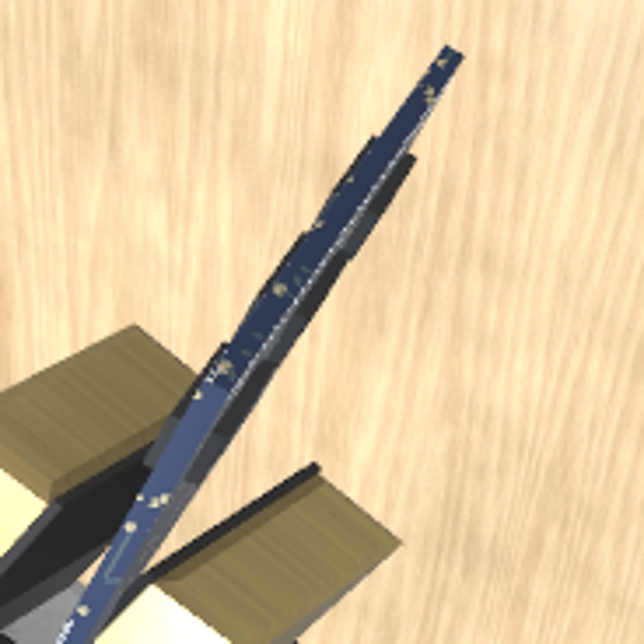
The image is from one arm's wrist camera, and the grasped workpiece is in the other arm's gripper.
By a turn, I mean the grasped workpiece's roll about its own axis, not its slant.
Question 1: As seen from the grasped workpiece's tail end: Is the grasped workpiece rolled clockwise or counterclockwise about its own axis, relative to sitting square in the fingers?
clockwise
